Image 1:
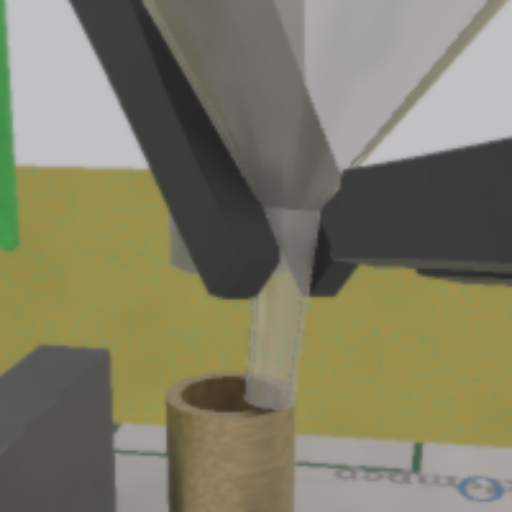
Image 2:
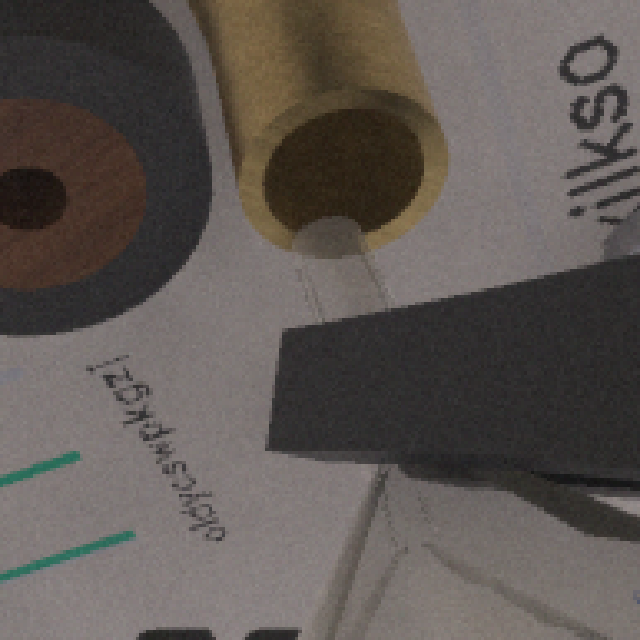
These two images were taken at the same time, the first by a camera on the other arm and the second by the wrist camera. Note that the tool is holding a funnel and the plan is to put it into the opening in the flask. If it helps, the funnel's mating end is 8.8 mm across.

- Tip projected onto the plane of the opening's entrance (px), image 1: (269, 405)
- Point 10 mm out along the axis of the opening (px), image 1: (229, 329)
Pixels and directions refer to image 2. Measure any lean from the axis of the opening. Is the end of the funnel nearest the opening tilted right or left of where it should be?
left
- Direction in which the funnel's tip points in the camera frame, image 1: [-0.10, 0.98, 0.19]
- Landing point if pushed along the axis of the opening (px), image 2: (325, 240)
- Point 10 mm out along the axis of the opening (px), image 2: (363, 248)
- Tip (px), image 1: (269, 401)
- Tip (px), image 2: (326, 244)
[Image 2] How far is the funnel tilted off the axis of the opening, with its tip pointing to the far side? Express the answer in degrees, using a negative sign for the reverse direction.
-5
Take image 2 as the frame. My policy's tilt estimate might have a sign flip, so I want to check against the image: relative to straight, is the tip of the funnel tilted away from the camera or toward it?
The tip is tilted toward the camera.
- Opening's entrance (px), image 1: (230, 393)
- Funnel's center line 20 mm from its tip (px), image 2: (389, 400)
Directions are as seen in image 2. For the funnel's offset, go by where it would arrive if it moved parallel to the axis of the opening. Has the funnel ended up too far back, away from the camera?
Yes
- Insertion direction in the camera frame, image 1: [0.00, 0.96, 0.26]
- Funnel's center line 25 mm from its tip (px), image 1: (287, 231)
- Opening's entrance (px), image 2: (343, 177)
